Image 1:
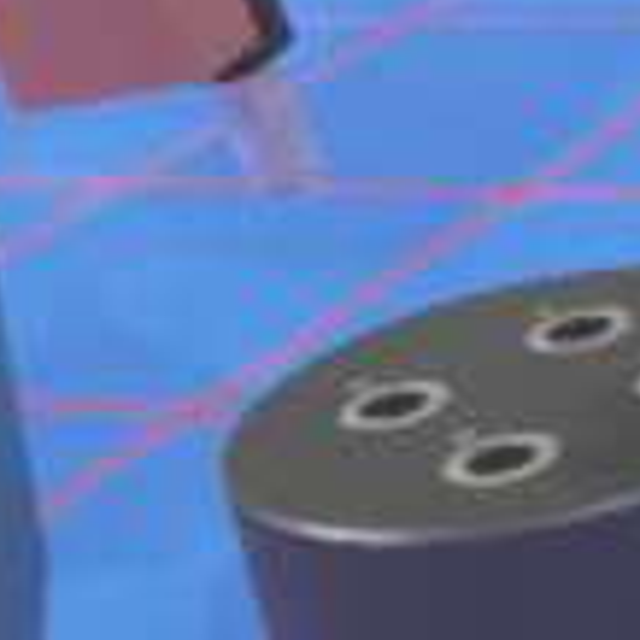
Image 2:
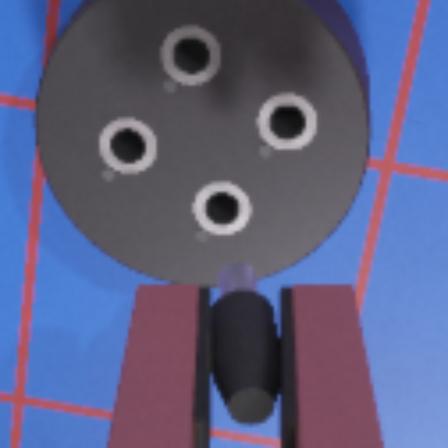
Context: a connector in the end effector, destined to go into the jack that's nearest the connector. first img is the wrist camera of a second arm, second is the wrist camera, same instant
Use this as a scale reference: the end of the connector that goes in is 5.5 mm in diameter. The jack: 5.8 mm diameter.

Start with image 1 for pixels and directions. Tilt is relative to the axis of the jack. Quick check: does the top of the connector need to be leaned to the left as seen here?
No.
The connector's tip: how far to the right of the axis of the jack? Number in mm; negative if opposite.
-3.3
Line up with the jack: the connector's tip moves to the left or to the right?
right
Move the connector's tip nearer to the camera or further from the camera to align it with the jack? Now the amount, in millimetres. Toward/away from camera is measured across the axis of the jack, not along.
further, 2.6 mm
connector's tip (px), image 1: (294, 182)
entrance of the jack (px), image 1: (394, 405)
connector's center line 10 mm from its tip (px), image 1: (242, 68)
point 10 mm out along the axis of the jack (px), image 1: (365, 292)
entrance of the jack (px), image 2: (222, 208)
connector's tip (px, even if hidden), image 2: (237, 275)
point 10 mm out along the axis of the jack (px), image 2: (216, 234)
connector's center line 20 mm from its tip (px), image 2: (245, 355)
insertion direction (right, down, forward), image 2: [0.07, -0.49, 0.87]
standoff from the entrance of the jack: 21.0 mm
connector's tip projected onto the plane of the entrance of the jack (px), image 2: (247, 217)
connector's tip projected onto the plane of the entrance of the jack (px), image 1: (357, 427)
